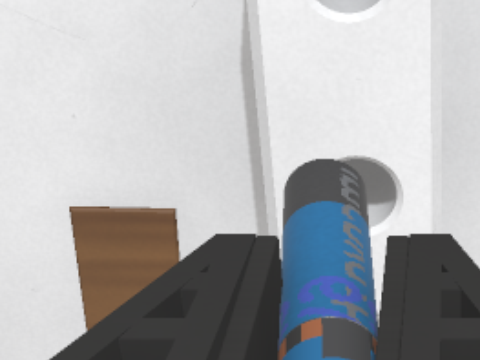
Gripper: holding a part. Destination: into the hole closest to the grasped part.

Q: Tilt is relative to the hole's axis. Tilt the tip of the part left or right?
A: Right

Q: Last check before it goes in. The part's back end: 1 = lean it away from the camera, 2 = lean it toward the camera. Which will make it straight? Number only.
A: 2

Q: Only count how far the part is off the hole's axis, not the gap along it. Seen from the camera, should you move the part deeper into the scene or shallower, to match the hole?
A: Deeper

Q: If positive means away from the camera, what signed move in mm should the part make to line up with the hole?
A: +9.3 mm

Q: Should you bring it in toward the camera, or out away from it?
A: Out away from it

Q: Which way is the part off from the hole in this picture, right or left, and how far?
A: Left, 4.4 mm

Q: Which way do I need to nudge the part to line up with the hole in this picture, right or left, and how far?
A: Right, 4.4 mm

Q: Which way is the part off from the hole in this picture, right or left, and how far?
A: Left, 4.4 mm
